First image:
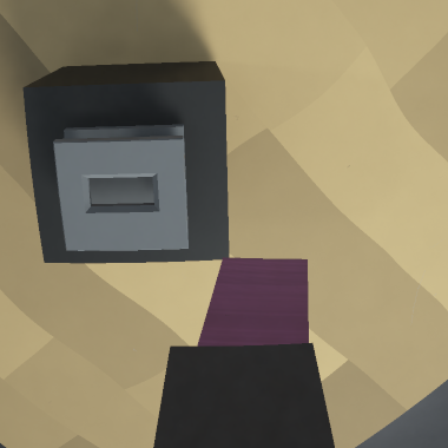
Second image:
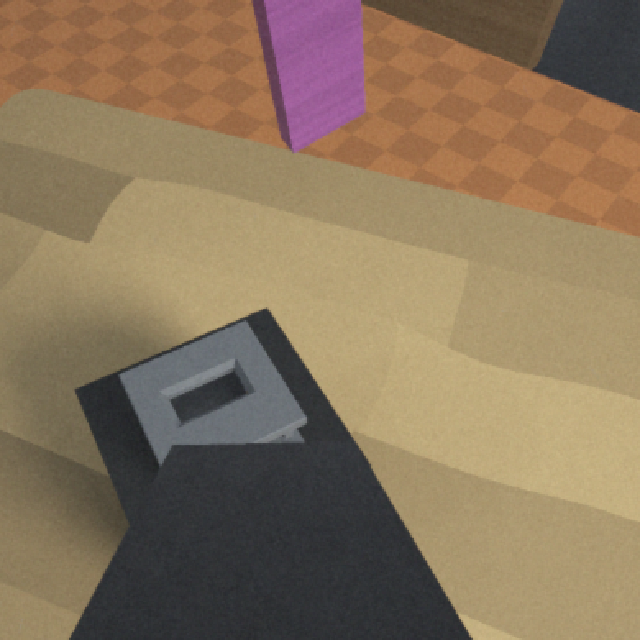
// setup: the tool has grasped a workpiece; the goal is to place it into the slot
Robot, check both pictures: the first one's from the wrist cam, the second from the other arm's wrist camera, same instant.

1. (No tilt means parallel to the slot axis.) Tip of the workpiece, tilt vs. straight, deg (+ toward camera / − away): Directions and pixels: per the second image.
-6°
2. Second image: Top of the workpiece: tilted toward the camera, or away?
Toward
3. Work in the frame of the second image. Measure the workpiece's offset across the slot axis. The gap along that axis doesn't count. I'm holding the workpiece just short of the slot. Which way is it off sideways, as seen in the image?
Right.
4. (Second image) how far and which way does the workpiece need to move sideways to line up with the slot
31 mm left
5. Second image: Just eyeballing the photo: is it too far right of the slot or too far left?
It's too far right.
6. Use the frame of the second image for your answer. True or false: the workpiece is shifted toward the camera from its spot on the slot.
False
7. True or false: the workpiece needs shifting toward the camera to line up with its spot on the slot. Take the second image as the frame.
True
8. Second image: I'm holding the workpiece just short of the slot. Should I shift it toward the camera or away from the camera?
I should shift it toward the camera.
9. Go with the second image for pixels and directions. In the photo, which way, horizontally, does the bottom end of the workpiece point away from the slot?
Right
